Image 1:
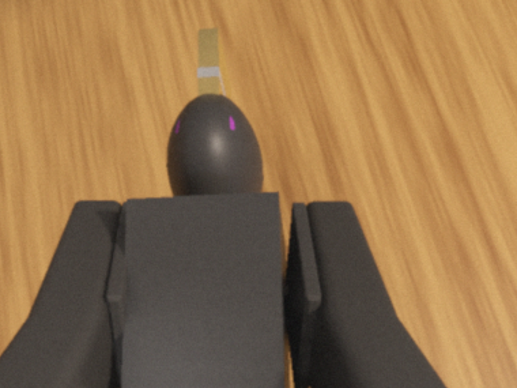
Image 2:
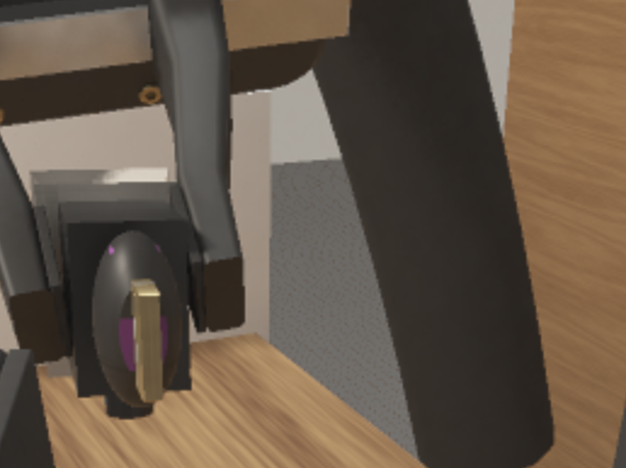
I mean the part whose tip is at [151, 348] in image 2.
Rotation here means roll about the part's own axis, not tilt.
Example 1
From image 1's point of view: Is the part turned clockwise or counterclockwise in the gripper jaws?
counterclockwise

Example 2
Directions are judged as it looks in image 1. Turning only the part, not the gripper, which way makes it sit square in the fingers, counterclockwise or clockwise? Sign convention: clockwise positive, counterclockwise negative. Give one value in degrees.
8

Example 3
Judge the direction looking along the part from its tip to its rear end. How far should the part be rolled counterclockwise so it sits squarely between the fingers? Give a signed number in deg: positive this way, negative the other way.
8

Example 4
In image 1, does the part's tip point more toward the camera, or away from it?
away
